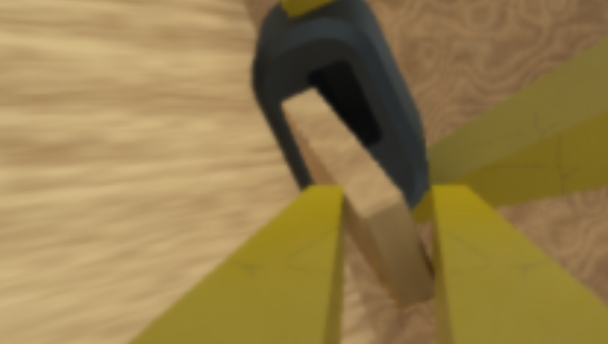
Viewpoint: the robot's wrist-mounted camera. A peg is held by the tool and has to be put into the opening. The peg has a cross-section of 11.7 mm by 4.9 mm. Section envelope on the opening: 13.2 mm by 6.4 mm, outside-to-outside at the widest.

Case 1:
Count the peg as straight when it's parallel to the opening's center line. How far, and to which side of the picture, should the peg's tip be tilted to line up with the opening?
13.4° to the right
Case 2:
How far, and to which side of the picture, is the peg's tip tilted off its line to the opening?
13.4° to the left
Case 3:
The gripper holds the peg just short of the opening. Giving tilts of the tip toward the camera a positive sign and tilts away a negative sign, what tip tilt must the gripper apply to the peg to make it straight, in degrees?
+9.2°
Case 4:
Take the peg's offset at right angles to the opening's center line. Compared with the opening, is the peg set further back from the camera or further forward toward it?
Further back
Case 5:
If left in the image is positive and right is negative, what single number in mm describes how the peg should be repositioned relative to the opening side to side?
-4.1 mm
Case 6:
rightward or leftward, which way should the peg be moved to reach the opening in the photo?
rightward
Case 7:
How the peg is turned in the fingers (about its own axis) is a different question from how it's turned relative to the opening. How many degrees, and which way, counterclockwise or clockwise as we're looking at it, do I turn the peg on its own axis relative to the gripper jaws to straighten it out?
22.3 degrees clockwise
